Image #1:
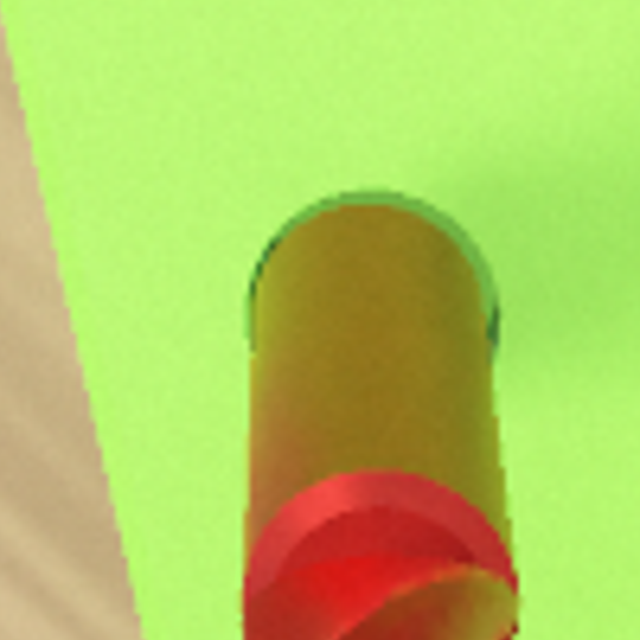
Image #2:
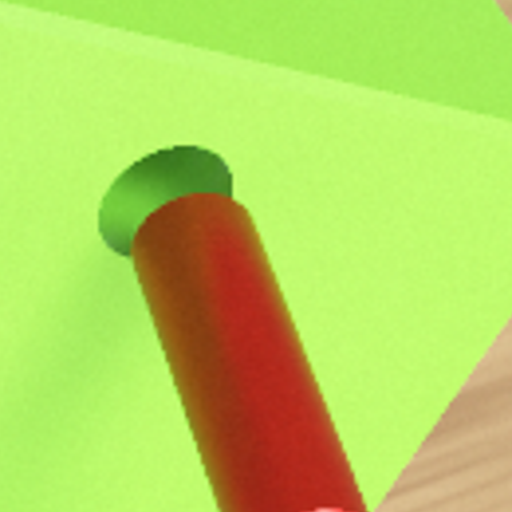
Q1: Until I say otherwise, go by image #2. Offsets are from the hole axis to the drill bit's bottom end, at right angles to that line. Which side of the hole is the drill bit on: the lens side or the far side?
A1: the far side

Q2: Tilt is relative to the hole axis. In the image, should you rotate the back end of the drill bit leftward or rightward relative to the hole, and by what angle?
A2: Rightward, 6.7°

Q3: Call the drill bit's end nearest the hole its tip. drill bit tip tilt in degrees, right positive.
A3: 6.7

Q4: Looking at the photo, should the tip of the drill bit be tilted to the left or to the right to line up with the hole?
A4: To the left.

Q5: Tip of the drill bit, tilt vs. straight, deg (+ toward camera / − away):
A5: -6.3°

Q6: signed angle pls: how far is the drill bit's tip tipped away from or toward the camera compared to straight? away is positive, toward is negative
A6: +6.3°

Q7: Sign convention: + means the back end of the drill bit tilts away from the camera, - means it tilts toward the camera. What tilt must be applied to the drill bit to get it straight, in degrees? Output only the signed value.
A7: +6.3
